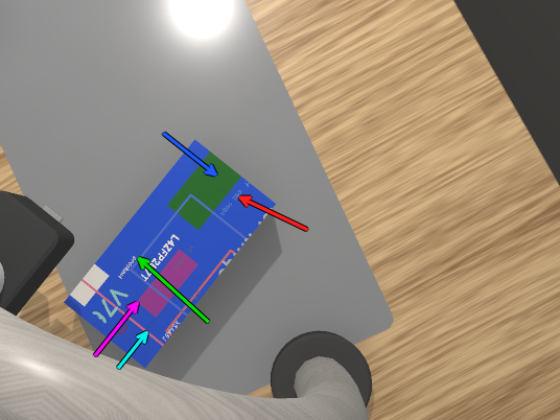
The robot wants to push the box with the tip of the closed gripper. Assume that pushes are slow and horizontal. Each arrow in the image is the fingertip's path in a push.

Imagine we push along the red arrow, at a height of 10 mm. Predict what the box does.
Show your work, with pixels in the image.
The push goes from (306, 229) to (240, 197).
In the image, it goes mostly left.
The center of mass is at (172, 252).
The push's line passes above the center of mass.
Pushing left, above the center of mass, turns it counterclockwise.
Answer: It slides, and turns counterclockwise by about 15° (seen from above).
